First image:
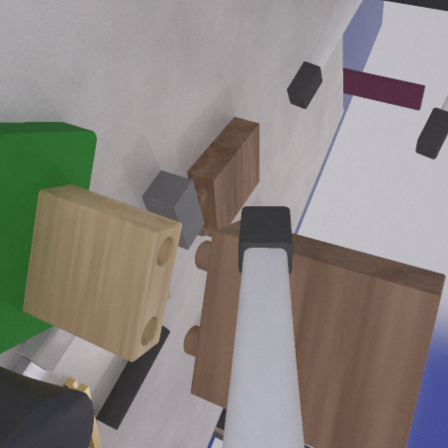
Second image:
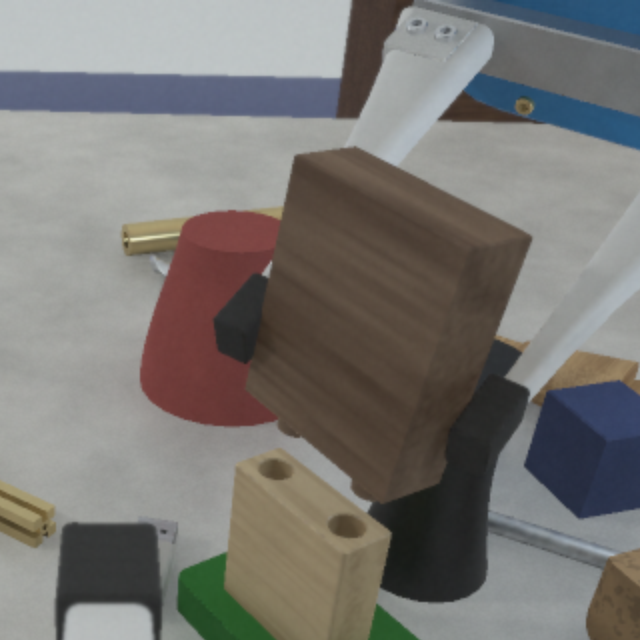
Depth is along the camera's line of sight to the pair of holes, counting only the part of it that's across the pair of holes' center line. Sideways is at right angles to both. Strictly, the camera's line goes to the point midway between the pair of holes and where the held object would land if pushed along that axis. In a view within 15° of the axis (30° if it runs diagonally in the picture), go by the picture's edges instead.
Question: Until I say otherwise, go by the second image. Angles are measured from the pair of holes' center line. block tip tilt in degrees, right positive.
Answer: -6
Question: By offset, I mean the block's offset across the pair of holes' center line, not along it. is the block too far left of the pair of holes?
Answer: no
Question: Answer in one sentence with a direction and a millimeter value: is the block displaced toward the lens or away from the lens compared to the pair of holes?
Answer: It is displaced 1.7 mm toward the lens.
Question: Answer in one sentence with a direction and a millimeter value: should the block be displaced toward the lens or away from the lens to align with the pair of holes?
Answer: It should be displaced 1.7 mm away from the lens.
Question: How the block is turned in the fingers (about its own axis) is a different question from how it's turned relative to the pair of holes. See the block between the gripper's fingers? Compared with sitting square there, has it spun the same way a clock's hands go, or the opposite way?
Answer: It has spun the same way as a clock's hands, by 19°.
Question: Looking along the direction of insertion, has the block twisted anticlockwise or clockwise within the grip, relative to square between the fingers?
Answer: clockwise
